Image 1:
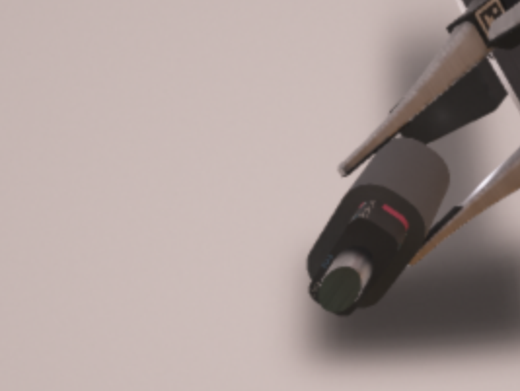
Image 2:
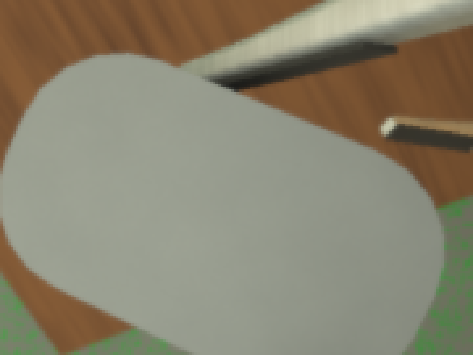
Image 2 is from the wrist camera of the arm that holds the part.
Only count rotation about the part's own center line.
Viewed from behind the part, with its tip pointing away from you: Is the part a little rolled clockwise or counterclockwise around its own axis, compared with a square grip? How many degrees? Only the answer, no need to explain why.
25 degrees clockwise
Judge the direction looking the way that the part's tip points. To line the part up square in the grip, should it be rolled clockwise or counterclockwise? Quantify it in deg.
25 degrees counterclockwise
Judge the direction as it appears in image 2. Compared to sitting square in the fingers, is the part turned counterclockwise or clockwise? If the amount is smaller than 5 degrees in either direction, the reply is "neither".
Clockwise
